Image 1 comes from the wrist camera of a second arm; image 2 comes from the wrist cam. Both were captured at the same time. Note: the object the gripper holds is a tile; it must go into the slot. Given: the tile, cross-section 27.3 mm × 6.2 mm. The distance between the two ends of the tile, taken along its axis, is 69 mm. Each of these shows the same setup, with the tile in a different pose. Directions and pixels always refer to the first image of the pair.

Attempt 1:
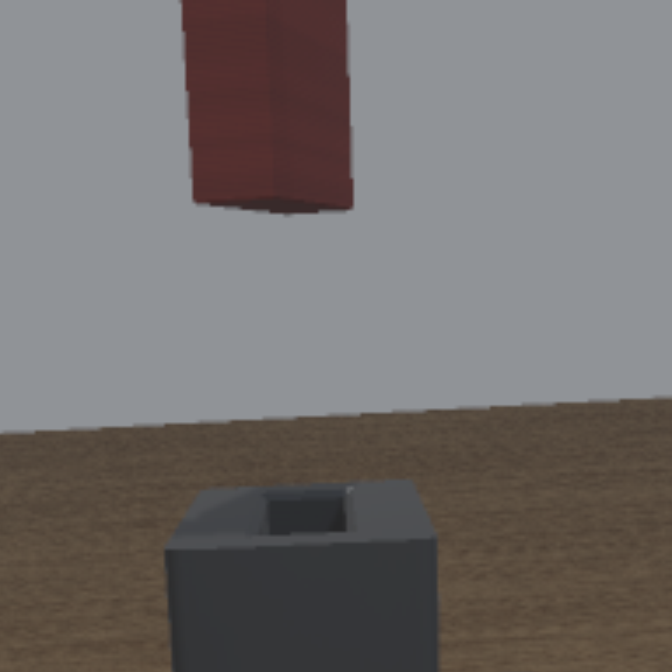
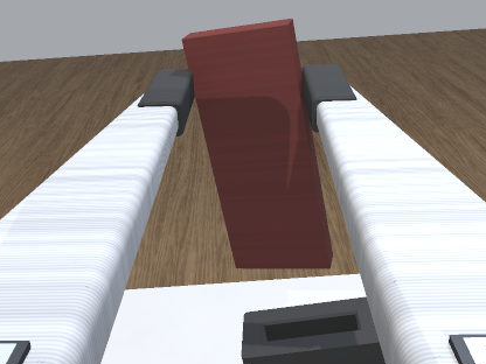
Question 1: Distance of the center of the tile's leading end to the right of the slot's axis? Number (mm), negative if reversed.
-0.8
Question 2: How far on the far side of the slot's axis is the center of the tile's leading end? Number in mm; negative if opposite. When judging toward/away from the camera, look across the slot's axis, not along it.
3.6
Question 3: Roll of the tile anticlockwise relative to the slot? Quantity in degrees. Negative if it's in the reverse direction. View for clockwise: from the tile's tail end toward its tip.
-13
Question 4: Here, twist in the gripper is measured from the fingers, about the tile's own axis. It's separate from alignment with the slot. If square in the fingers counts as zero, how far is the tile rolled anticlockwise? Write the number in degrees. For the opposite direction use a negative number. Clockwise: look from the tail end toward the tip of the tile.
-15
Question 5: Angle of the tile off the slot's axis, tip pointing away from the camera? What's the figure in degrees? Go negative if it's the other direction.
0
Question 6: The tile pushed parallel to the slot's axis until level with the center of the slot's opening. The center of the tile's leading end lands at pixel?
[293, 505]

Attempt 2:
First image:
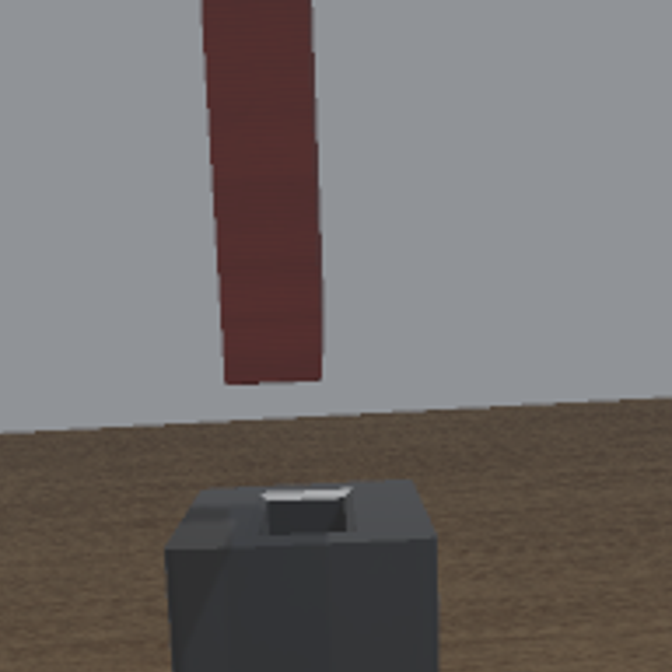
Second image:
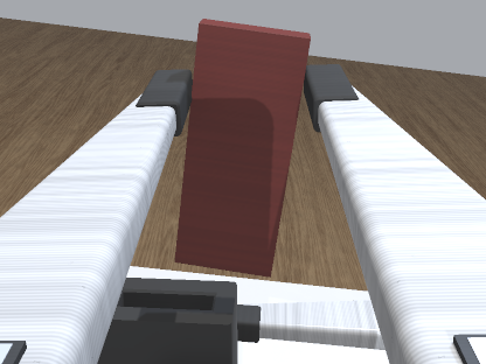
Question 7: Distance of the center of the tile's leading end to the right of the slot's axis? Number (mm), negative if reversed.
-1.3
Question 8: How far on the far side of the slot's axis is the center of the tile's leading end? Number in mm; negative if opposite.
-17.5
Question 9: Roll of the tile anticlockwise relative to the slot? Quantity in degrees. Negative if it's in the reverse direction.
0
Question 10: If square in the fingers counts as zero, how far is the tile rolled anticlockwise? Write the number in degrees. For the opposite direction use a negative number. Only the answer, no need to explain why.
-3
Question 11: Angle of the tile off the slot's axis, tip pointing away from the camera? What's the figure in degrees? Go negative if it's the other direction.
8
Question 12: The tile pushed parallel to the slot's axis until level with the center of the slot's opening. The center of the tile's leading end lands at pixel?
[288, 539]

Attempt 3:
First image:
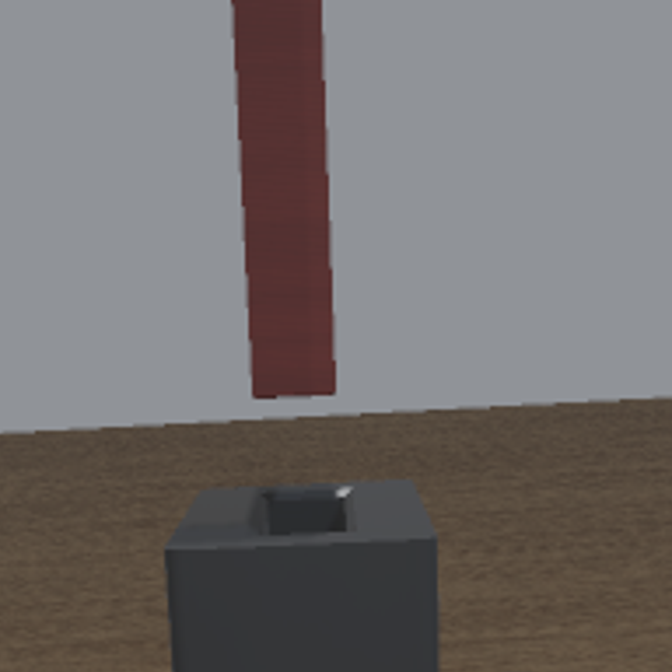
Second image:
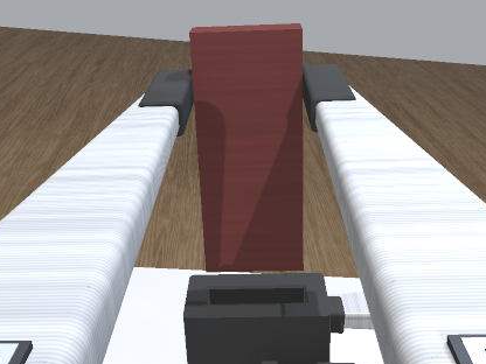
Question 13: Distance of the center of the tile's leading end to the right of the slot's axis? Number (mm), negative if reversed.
-0.1
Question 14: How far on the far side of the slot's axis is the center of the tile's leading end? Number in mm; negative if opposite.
0.2
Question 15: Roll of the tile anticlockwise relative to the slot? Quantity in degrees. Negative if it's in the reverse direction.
0
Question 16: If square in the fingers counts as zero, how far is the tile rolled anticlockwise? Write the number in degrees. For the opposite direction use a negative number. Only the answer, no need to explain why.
0
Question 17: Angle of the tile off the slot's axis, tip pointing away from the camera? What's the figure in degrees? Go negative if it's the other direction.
0
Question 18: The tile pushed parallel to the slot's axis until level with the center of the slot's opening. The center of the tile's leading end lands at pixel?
[302, 510]

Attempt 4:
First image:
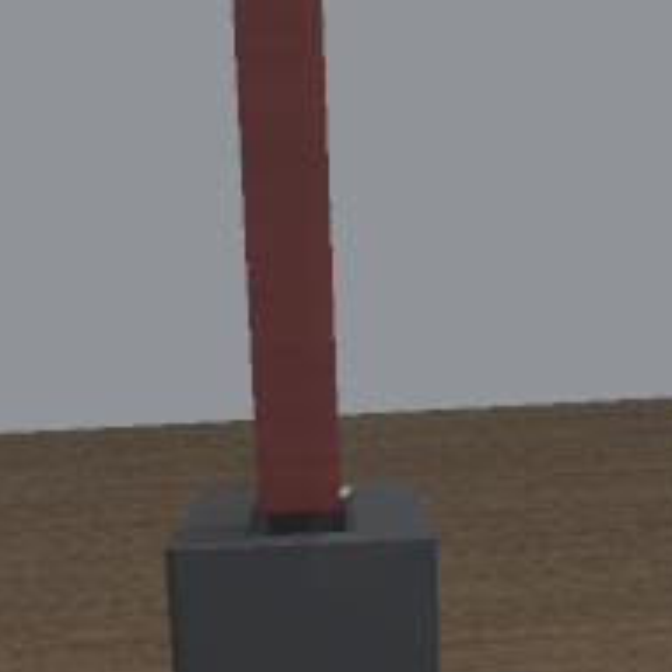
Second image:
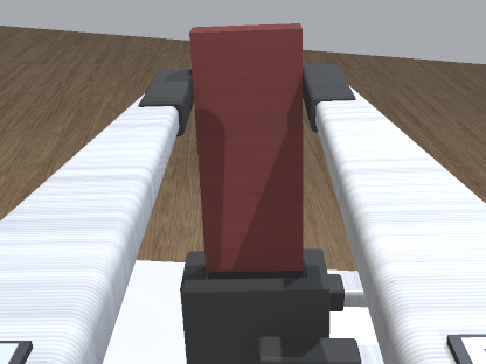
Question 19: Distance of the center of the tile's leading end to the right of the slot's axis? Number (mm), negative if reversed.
0.0
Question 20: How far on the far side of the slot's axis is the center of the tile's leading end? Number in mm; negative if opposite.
0.0
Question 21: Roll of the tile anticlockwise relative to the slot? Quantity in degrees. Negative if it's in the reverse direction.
0
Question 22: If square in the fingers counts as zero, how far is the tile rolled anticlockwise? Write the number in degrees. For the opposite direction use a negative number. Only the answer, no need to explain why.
0
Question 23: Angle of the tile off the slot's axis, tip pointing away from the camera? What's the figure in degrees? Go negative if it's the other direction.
0
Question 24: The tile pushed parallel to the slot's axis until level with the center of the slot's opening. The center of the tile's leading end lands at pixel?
[303, 510]

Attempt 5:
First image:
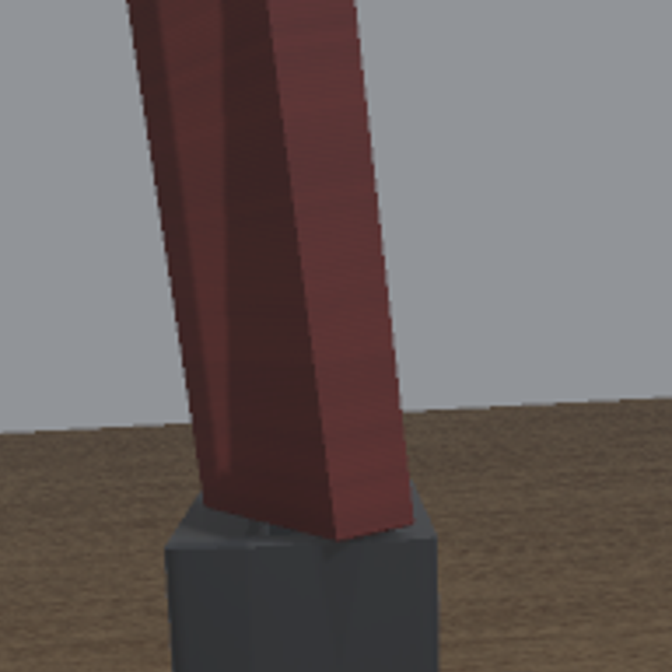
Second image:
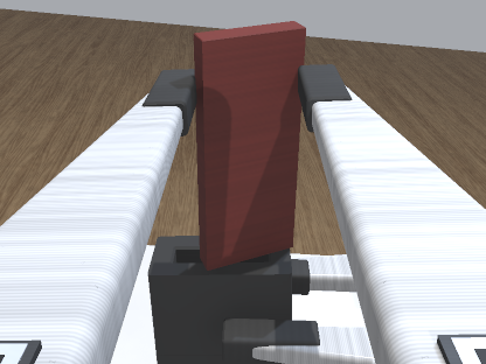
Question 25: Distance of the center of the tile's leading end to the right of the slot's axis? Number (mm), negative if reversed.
-0.2
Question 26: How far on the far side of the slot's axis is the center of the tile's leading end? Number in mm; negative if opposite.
-7.6
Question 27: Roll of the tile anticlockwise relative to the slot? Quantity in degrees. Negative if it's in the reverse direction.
24
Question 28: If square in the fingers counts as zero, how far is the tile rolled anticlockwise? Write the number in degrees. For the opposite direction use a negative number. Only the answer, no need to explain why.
24
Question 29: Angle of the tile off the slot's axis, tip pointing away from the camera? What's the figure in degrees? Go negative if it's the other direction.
2
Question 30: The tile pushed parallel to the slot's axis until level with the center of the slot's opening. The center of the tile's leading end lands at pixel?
[301, 522]
